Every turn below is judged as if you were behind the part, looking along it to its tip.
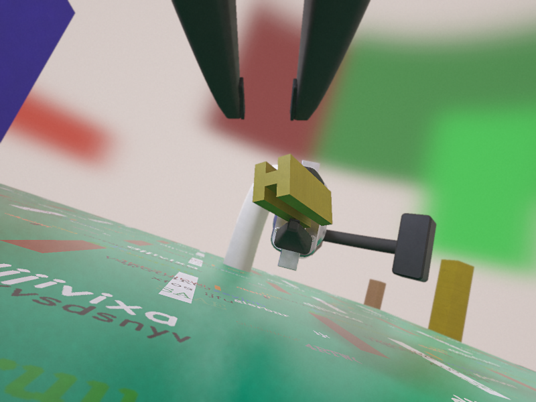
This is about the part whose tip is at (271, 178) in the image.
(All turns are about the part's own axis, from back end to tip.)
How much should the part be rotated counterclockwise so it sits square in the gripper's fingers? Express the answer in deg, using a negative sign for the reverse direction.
15
